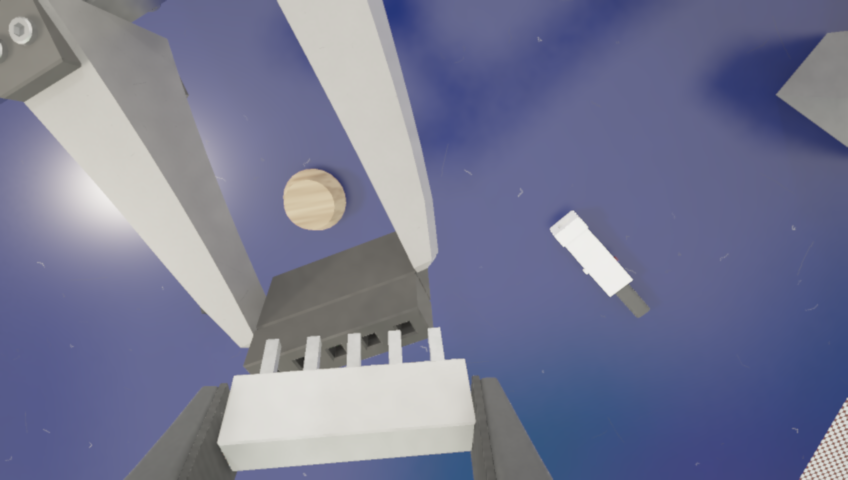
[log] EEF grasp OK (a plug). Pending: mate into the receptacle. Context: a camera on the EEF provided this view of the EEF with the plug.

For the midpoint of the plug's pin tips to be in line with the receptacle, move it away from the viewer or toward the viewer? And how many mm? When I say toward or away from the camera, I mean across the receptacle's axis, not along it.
away, 8.4 mm
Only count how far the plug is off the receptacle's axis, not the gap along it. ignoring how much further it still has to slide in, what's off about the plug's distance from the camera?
it's too close
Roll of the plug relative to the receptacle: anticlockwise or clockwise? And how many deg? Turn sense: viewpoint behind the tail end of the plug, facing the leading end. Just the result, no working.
clockwise, 21°
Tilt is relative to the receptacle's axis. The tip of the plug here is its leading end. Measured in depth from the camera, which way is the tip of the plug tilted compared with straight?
Toward the camera
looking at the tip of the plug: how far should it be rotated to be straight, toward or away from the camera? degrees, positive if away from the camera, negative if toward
+5°
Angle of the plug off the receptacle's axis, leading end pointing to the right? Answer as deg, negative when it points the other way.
-3
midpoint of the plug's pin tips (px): (354, 337)
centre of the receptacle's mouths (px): (337, 352)
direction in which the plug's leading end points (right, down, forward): [-0.09, -0.63, 0.77]
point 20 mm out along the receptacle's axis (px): (326, 434)
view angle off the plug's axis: 50°
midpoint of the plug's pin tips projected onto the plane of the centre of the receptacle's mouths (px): (355, 325)
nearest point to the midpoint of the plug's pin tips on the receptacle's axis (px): (335, 365)
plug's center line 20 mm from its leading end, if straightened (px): (346, 423)
